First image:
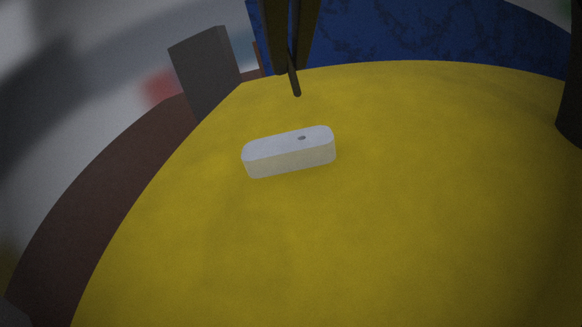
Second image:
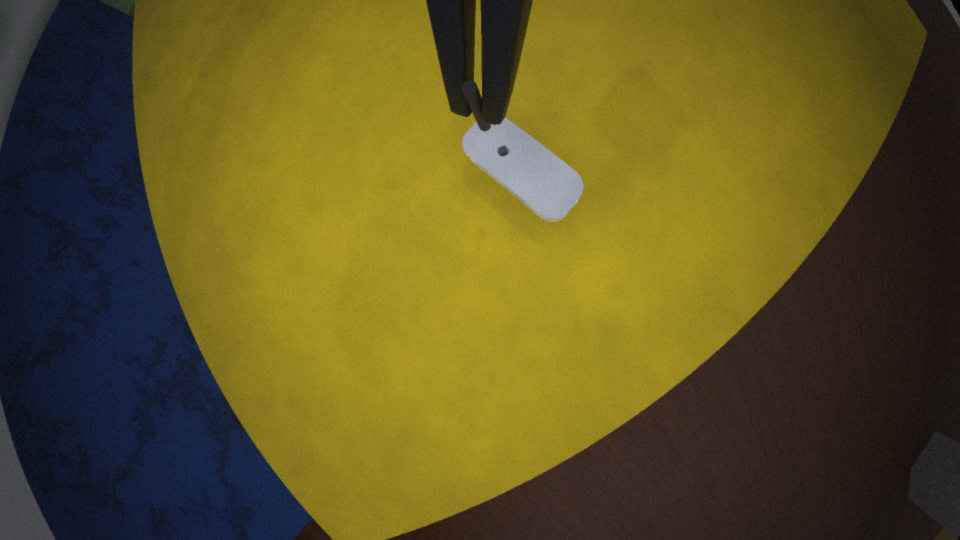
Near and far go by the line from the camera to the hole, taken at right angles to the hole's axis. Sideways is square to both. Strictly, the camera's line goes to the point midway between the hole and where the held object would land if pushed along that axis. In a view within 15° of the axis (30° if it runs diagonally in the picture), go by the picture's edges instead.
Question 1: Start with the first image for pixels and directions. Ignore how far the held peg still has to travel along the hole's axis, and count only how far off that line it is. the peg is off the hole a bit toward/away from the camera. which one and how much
away, 1.5 mm

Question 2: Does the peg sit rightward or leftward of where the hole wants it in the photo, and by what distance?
Rightward, 3.6 mm

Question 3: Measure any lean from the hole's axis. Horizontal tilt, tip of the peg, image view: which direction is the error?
Right
